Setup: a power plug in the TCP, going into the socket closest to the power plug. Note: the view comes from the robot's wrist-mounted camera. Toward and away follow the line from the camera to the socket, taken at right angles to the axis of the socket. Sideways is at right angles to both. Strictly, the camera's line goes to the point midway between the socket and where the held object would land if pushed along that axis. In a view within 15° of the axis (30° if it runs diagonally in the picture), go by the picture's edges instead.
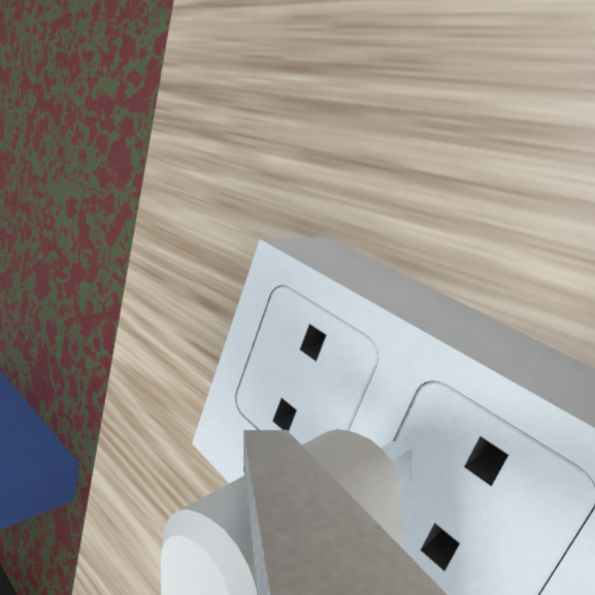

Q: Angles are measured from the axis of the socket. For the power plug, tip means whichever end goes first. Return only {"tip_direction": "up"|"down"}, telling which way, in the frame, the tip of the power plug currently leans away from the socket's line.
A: {"tip_direction": "up"}
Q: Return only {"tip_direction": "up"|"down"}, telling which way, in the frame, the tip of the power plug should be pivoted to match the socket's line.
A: {"tip_direction": "down"}
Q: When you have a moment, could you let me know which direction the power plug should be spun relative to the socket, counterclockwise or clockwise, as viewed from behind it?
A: Clockwise
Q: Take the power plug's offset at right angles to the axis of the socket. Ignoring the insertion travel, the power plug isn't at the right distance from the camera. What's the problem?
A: It's too far from the camera.
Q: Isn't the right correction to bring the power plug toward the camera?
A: Yes
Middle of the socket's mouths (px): x=462, y=505
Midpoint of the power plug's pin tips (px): x=403, y=515
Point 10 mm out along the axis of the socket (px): x=440, y=524
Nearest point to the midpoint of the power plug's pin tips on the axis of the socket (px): x=438, y=525
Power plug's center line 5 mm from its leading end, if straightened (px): x=391, y=525
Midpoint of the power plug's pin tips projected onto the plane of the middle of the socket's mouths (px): x=428, y=497
